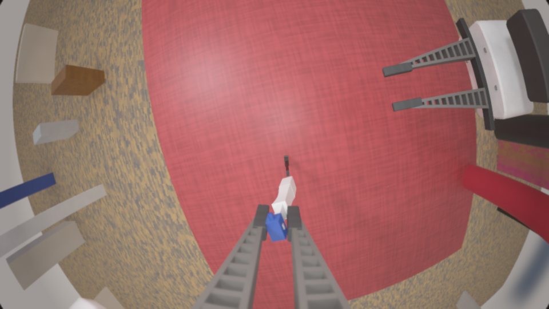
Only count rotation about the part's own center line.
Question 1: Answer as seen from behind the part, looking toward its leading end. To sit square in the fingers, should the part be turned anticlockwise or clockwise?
Clockwise
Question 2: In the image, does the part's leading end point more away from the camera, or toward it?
Away
